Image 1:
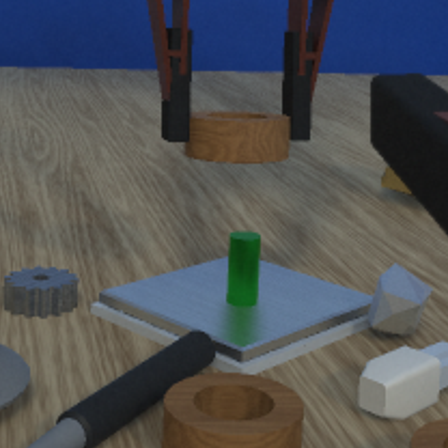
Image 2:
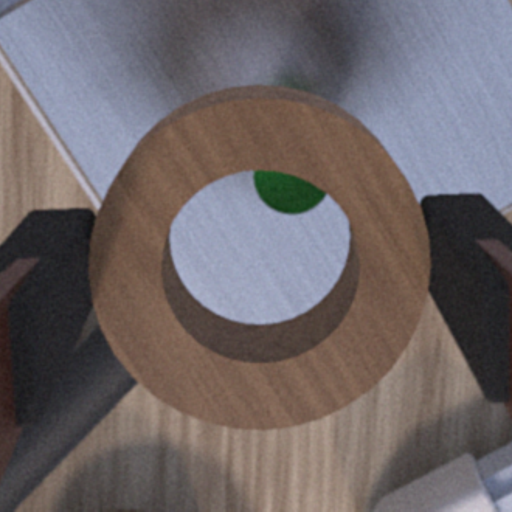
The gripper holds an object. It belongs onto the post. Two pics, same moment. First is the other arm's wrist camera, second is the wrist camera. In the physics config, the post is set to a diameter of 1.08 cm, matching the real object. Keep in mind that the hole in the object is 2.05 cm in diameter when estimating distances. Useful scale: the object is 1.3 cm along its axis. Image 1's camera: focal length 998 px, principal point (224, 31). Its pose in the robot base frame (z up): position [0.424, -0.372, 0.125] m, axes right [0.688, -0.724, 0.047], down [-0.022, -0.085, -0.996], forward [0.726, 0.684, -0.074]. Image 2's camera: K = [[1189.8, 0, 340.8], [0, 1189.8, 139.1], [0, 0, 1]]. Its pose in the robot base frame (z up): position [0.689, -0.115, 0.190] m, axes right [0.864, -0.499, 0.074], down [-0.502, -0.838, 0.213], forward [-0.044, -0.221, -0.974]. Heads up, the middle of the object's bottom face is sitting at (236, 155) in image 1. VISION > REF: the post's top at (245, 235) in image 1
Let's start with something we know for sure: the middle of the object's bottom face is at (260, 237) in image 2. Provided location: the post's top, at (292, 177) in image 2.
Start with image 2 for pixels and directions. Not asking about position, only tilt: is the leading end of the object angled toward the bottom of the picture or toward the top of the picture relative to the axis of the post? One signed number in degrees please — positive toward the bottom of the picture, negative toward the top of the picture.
+3.6
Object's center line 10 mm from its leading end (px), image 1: (237, 126)
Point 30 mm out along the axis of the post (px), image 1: (249, 148)
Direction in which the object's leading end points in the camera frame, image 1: [-0.03, 1.00, 0.01]
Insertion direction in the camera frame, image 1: [-0.05, 1.00, 0.07]
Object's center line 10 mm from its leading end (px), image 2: (261, 259)
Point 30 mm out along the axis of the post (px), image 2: (301, 241)
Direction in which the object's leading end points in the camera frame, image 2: [-0.08, -0.15, 0.99]
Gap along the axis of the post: 27 mm
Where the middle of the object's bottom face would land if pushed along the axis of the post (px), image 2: (258, 178)
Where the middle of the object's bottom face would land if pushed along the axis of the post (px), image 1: (232, 236)
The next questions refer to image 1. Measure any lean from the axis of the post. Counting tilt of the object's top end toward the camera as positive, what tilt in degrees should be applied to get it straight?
3.5°
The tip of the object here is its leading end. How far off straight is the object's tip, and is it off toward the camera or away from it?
3.5°, toward the camera
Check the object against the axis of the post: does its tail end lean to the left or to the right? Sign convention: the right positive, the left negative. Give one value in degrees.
-1.0
